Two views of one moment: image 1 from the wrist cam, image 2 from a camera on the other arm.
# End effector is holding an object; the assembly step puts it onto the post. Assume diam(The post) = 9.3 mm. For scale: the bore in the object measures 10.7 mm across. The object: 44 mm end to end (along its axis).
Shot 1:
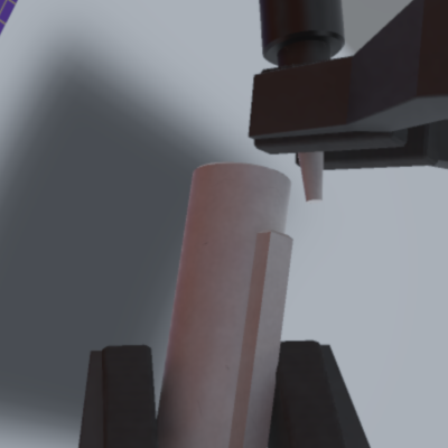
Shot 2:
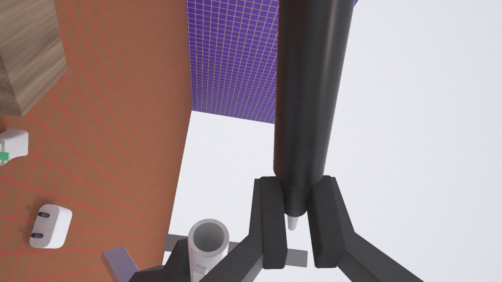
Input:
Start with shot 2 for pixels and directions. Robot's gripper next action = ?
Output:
Tilt the object's back end 7° to the right and 8° toward the viewer, pivoting on its leading end. Shift the object 0.0283 m to the right and 0.0016 m away from the viewer. Then slide it straight on.
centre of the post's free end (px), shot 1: (314,201)
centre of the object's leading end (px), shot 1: (241,177)
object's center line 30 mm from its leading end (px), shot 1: (213,386)
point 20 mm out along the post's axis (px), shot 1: (322,316)
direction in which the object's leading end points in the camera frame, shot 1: [0.16, -0.98, 0.15]
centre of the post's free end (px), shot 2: (291,227)
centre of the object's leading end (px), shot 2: (208,236)
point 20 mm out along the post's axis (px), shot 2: (288,258)
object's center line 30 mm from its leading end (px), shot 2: (207,269)
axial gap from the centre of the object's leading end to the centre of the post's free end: 0.0014 m
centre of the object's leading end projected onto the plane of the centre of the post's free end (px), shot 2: (208,234)
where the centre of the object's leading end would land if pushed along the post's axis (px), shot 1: (241,167)

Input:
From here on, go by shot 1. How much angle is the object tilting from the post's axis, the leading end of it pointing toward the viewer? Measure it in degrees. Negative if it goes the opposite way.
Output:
-3

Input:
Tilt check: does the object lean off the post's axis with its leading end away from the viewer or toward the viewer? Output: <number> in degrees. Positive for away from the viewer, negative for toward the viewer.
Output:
3
